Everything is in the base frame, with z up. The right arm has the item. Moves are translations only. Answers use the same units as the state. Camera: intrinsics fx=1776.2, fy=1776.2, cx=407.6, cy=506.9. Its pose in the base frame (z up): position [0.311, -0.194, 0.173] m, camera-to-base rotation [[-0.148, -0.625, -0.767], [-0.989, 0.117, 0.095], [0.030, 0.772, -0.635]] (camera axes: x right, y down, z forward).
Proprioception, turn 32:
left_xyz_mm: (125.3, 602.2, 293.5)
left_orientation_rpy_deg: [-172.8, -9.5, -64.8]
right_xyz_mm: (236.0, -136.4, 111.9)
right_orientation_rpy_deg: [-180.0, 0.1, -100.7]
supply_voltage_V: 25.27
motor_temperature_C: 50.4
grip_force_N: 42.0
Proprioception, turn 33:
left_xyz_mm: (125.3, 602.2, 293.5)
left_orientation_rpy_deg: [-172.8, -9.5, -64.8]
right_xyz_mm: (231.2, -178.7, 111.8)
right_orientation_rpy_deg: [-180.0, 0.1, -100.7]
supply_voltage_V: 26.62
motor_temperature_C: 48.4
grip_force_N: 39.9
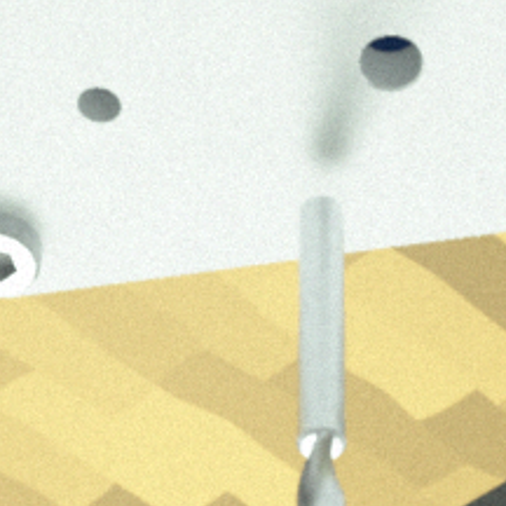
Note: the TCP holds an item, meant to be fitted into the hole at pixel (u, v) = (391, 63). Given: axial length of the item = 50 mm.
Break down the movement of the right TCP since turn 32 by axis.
(-4.8, -42.3, -0.1)
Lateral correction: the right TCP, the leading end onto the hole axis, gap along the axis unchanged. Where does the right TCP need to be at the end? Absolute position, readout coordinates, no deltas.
(240.6, -185.2, 111.8)
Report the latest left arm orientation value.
[-172.8, -9.5, -64.8]
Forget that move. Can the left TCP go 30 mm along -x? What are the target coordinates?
(95.3, 602.2, 293.5)
